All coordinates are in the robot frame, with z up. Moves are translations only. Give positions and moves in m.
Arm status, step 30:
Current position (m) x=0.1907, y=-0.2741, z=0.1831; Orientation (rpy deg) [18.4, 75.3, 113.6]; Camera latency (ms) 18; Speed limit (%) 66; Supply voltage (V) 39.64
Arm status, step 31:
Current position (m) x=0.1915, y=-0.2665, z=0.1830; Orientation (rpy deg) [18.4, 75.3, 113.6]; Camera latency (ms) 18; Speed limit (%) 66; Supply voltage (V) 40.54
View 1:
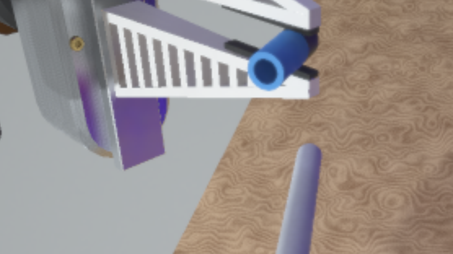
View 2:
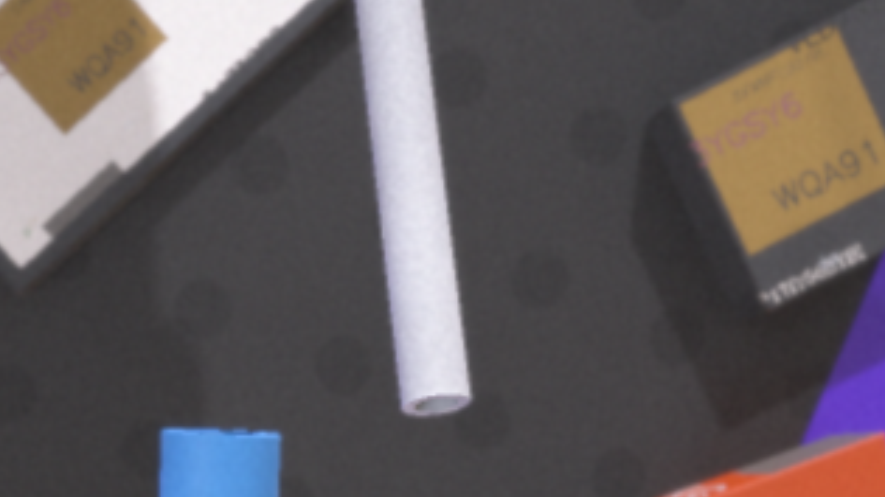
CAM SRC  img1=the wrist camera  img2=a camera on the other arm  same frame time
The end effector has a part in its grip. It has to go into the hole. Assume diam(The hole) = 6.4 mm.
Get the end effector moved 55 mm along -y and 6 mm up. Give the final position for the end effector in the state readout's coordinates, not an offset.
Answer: x=0.1915, y=-0.3215, z=0.1890
